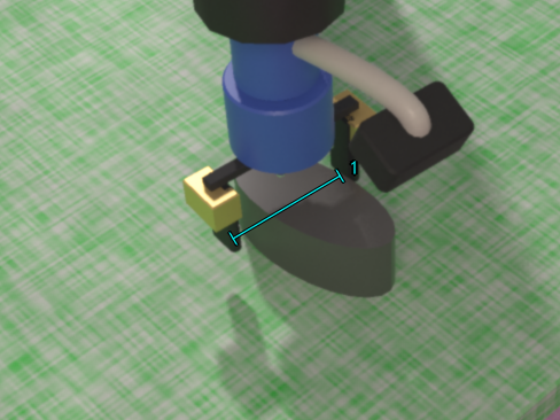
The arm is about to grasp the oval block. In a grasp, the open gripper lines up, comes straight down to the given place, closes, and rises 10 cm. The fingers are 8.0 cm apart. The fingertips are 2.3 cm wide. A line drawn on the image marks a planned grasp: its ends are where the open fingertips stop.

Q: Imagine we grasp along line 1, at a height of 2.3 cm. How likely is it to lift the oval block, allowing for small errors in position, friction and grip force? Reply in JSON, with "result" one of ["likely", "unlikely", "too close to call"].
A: {"result": "likely"}
